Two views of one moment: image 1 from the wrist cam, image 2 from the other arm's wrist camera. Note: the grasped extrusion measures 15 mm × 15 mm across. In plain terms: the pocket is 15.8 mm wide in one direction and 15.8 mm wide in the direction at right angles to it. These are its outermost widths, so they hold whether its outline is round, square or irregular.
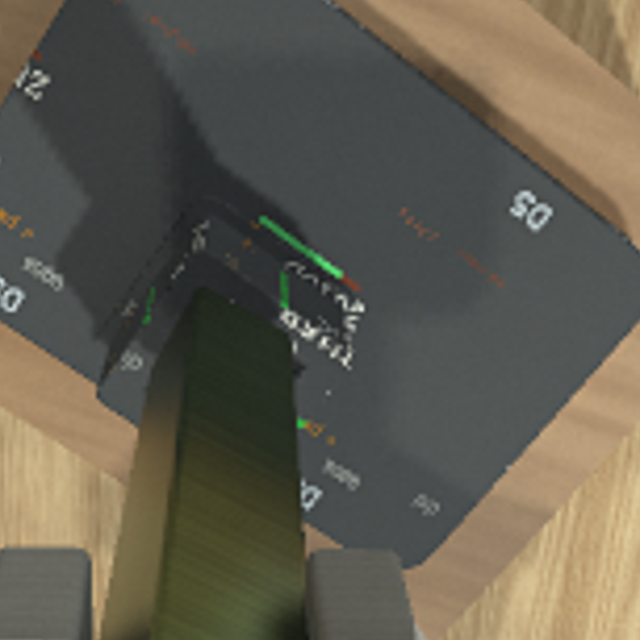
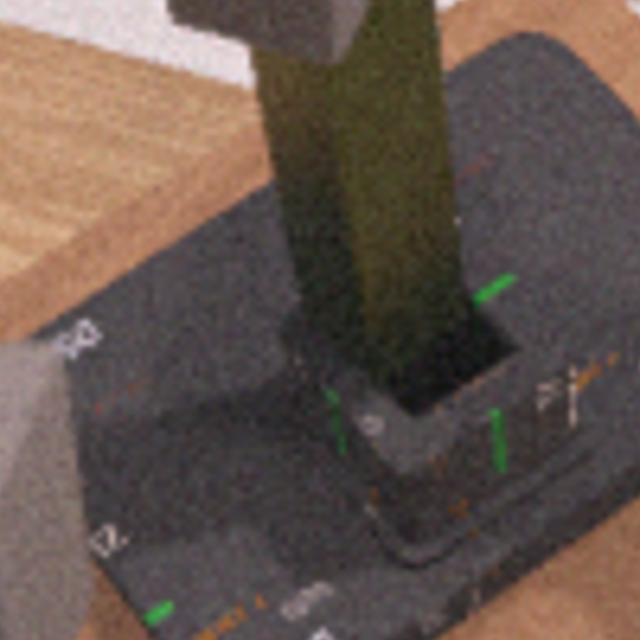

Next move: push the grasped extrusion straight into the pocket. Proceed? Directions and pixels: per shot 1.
No. Roll the grasped extrusion 6° clockwise, as seen from its rear end. Move the grasped extrusion 0.7 mm right and 4.9 mm farther from the camera. Then push it straight in.
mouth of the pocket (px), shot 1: [224, 377]
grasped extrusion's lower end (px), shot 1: [220, 356]
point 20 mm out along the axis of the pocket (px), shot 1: [220, 430]
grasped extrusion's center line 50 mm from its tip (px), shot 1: [209, 508]
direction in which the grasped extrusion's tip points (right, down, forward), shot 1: [0.00, -0.49, 0.87]
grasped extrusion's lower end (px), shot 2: [384, 312]
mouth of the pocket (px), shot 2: [425, 339]
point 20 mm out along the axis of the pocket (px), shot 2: [414, 252]
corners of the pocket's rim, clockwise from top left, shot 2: [337, 329], [440, 262], [515, 348], [411, 418]
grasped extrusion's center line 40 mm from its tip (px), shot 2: [355, 122]
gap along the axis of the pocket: 4.7 mm
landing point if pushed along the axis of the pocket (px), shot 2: [387, 331]
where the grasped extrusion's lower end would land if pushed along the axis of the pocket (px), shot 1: [221, 345]
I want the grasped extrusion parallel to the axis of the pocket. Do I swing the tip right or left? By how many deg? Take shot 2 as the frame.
0°
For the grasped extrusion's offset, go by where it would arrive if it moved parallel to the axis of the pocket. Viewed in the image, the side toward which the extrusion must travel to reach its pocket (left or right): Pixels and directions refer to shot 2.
Right
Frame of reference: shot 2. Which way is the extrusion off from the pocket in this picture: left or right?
left
